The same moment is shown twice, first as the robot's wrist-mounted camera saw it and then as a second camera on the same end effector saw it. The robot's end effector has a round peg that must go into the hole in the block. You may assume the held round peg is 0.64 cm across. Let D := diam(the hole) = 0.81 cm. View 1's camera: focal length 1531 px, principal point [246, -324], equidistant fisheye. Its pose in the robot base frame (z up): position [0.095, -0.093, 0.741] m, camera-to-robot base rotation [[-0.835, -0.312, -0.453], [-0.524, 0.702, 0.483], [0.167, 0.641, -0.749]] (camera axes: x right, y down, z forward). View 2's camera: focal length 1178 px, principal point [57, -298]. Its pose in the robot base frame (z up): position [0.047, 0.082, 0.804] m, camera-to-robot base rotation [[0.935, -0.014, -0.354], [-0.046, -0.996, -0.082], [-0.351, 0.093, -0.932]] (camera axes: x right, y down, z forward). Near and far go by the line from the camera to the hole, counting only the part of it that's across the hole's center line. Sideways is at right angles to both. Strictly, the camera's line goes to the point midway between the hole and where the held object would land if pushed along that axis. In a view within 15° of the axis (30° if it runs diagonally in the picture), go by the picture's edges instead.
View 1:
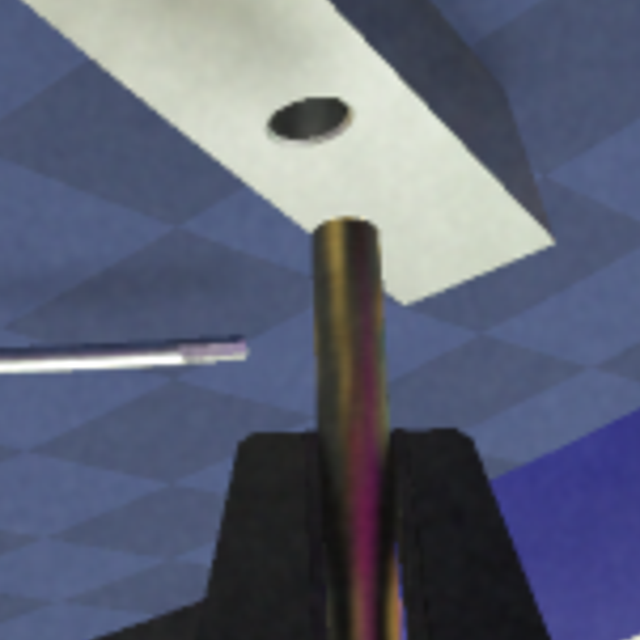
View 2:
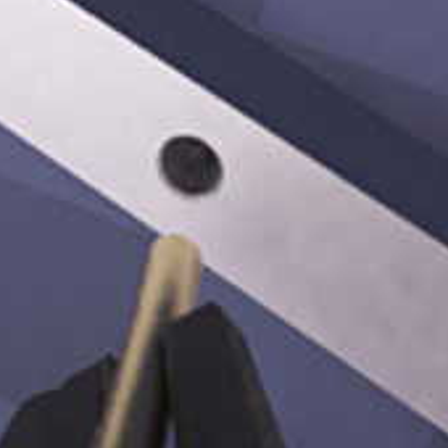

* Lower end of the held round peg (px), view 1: [345, 231]
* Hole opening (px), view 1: [309, 122]
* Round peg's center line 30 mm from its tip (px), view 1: [357, 534]
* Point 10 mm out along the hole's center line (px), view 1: [329, 206]
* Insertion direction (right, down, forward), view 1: [-0.17, -0.64, 0.75]
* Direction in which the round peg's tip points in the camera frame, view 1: [0.00, -0.64, 0.77]
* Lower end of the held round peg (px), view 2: [175, 259]
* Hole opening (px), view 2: [189, 168]
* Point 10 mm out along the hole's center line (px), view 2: [169, 205]
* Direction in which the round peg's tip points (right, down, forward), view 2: [0.21, -0.01, 0.98]
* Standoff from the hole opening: 15.3 mm
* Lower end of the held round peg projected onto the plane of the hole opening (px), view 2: [205, 197]
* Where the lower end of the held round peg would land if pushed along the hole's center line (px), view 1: [313, 99]
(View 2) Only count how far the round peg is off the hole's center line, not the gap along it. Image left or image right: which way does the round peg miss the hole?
Image right
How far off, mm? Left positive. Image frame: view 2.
-3.5 mm
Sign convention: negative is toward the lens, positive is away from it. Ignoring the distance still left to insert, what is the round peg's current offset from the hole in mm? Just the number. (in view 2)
2.4
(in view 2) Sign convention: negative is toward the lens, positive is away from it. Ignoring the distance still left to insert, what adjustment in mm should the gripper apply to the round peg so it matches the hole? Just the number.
-2.4
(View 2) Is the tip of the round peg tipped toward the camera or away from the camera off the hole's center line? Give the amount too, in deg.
Away, 8°
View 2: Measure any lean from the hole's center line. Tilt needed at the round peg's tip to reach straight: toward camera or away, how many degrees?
Toward, 8°
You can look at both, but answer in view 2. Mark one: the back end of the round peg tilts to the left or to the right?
right
